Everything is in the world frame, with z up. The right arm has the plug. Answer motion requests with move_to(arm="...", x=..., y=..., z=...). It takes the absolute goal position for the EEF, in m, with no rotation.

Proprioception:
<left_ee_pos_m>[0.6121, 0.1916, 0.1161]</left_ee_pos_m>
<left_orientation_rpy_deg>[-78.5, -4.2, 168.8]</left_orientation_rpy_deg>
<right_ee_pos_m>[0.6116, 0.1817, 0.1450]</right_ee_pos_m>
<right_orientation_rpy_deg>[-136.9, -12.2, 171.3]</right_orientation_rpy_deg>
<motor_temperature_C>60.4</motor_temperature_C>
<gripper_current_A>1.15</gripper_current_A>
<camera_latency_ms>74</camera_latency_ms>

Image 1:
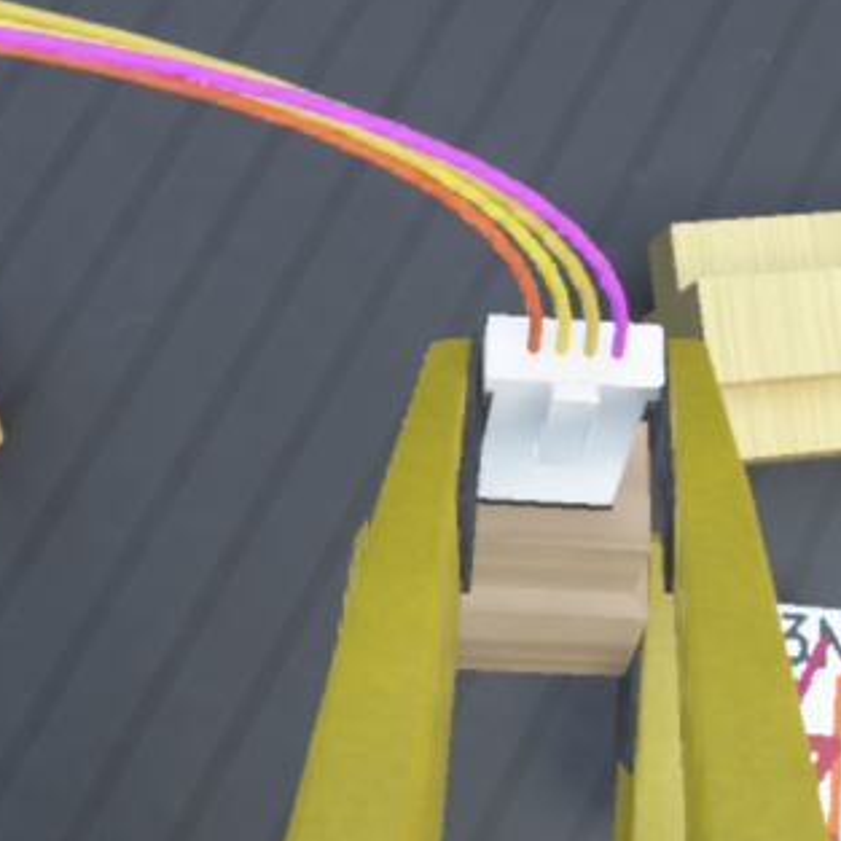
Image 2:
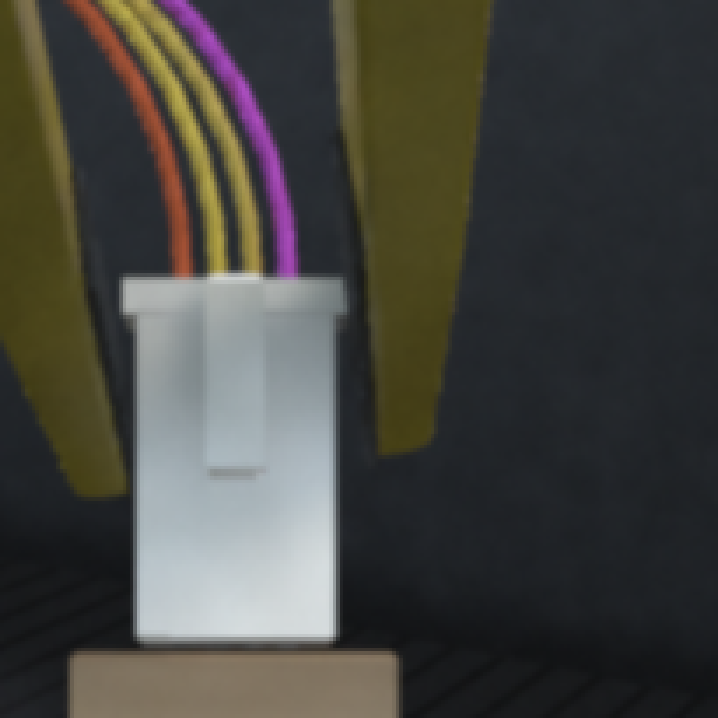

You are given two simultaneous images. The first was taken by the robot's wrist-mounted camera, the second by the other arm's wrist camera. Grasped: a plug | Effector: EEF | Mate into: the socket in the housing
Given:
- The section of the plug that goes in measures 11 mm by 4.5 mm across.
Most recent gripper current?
1.15 A
